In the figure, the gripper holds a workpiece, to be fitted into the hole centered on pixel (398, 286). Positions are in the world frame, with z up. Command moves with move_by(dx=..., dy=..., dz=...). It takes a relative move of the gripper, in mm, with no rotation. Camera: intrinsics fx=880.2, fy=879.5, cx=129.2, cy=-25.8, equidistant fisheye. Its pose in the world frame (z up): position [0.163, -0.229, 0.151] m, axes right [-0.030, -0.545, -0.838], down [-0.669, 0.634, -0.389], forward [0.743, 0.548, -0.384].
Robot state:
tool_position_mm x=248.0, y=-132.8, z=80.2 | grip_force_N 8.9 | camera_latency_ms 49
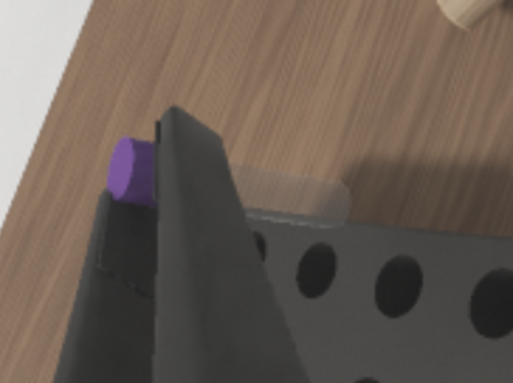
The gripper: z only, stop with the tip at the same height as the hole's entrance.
move_by(dx=0.0, dy=0.0, dz=-9.3)

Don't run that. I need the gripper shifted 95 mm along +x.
move_by(dx=95.0, dy=0.0, dz=0.0)
